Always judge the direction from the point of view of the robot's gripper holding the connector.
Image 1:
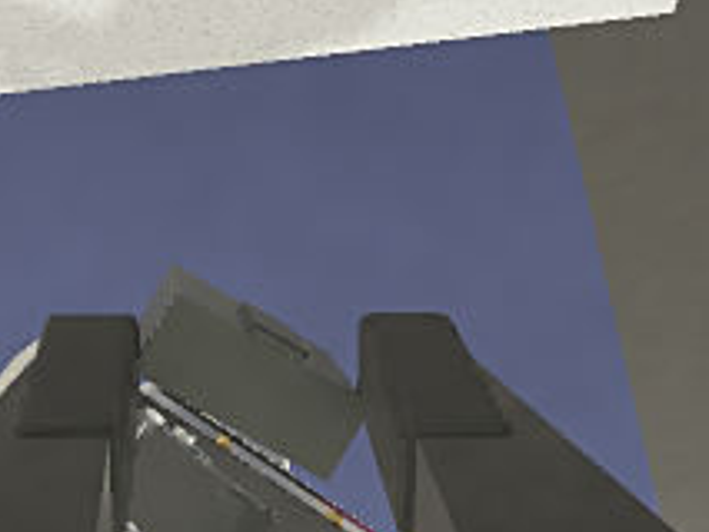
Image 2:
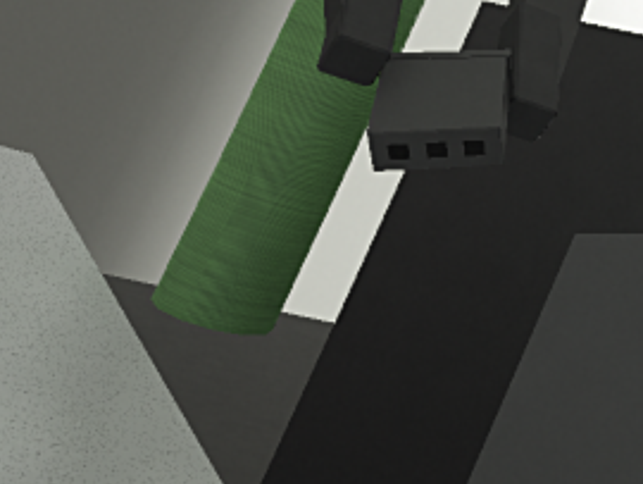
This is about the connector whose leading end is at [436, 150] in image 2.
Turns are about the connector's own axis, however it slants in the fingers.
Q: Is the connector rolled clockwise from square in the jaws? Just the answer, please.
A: yes
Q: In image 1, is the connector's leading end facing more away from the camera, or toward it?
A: away
